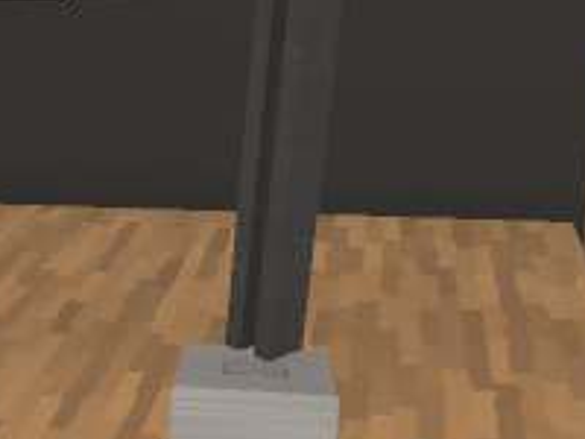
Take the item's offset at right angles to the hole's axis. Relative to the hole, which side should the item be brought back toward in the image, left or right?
Left
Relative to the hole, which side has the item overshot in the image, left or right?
Right
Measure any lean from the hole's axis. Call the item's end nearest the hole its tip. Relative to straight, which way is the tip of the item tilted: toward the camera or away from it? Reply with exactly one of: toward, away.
away
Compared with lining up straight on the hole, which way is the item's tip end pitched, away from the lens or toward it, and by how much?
Away from the lens, 4°
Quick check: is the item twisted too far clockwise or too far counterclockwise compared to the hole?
clockwise
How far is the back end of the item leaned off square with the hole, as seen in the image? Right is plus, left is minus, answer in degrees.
3°
